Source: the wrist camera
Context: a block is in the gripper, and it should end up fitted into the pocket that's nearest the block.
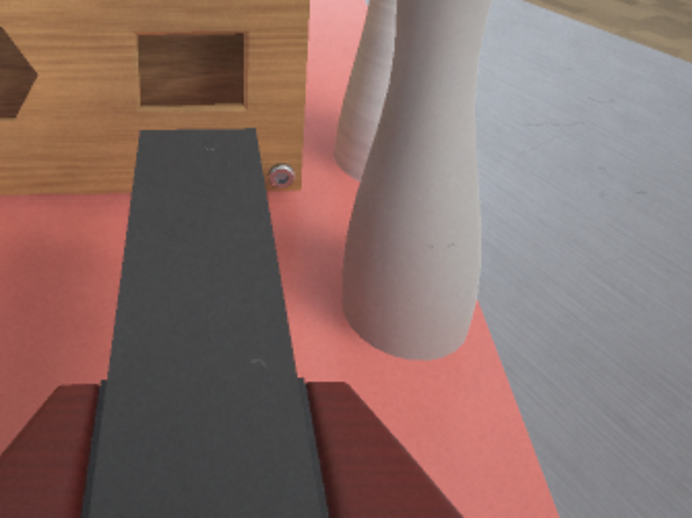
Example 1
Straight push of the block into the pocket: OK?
Yes. It's lined up and straight, so guide it straight in.
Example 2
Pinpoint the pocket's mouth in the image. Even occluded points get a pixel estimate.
(191, 72)
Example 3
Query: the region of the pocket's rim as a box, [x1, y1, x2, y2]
[136, 34, 244, 109]
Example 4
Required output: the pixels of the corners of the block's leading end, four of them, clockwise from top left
(140, 129), (255, 127), (254, 196), (143, 198)
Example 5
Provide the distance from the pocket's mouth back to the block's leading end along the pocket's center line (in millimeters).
40.5 mm
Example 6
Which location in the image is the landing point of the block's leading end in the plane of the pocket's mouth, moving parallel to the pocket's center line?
(197, 72)
